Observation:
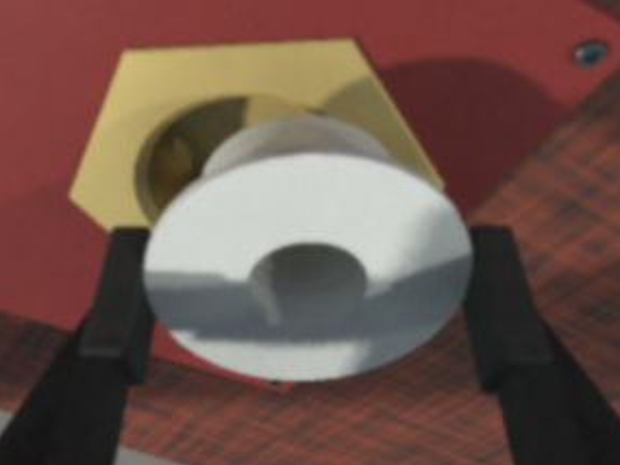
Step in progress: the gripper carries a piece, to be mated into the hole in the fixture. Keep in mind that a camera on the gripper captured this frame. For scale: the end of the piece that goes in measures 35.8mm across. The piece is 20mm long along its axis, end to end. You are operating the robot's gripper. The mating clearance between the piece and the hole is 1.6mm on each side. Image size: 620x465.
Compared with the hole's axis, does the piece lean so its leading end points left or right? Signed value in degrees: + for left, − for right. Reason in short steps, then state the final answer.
Leading end at (298, 199)
10 mm back along its center line: (302, 239)
If it were straight, that would be at (299, 241)
The difference has a component of 2.8 px right
At about 6.12 px/mm, that's 2.8 / 6.12 = 0.5 mm
Its back end leans asin(0.5 / 10) = 3° that way, so its leading end points left
Final answer: 3
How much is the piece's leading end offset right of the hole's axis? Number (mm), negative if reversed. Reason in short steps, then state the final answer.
Leading end at (298, 199), hole at (251, 193)
Gap along the axis ≈ 1.4 mm
Pushed straight in, it lands at (298, 194)
Its miss has a component of 46.4 px right
Scale that way ≈ 5.54 px/mm
Offset = 46.4 / 5.54 = 8.4 mm
Final answer: 8.4
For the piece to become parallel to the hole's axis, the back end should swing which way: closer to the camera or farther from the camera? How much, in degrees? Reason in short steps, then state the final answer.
If it were straight, the piece would be seen about 43° from end-on
It's seen about 41° from end-on
Its back end leans 43 - 41 = 2° closer to the camera, so its leading end points farther from the camera
Final answer: farther, 2°
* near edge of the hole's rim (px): (250, 103)
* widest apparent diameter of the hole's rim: 215 px
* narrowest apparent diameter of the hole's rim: 160 px
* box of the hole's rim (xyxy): [144, 103, 359, 264]
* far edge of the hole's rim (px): (252, 264)
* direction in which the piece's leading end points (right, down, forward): [-0.01, -0.56, 0.83]
